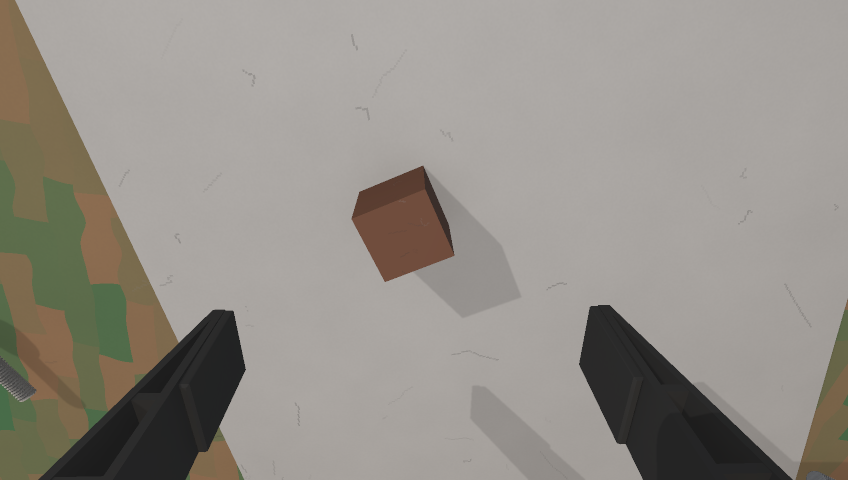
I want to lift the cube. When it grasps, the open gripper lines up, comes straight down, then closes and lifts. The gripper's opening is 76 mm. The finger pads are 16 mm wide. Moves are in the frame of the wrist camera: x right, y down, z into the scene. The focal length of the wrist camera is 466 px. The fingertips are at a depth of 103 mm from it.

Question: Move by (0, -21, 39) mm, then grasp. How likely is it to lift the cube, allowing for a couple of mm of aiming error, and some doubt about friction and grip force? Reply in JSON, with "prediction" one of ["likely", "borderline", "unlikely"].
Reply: {"prediction": "likely"}

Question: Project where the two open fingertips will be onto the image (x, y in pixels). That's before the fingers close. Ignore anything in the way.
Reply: (290, 242) and (539, 240)
